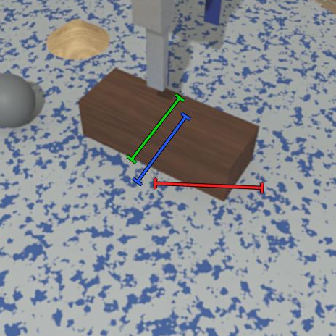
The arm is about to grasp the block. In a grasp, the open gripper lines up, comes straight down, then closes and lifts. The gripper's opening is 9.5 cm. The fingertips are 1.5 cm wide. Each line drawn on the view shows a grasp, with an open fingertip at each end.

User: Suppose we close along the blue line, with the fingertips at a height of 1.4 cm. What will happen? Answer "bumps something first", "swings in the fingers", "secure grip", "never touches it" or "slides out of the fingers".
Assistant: secure grip
